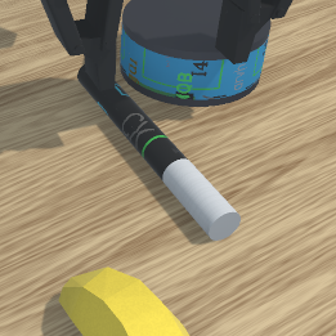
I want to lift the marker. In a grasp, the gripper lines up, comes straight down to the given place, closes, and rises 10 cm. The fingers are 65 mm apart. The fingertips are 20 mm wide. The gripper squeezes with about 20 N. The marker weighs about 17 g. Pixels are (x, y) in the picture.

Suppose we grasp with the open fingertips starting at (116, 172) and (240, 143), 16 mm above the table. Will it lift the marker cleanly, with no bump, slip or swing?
No
